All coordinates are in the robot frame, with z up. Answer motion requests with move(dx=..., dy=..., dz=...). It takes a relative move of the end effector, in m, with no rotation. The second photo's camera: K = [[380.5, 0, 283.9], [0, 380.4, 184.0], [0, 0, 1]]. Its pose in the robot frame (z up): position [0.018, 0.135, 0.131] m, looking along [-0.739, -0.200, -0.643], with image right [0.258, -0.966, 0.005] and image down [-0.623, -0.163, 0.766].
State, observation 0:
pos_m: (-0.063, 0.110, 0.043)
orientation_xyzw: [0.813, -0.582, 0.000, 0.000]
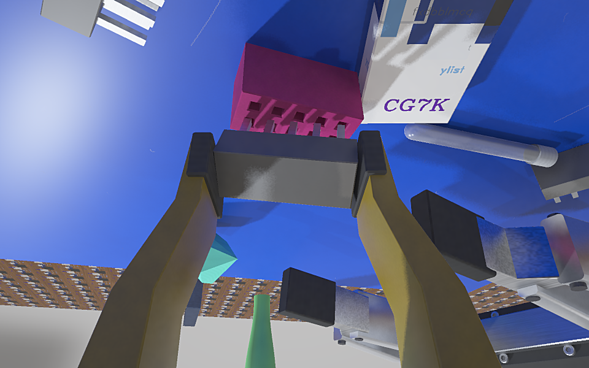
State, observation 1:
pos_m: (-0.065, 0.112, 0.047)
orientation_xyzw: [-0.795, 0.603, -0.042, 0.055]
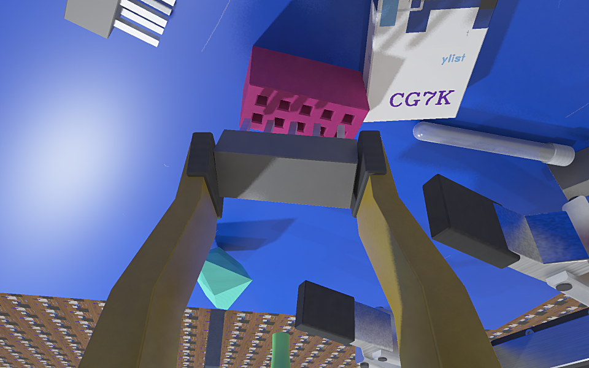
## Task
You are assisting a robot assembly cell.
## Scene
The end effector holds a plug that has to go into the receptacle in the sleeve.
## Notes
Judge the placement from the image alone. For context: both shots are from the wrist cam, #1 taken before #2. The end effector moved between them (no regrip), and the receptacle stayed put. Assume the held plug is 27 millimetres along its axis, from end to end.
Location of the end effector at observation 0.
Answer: (-0.063, 0.110, 0.043)

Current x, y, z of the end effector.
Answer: (-0.065, 0.112, 0.047)
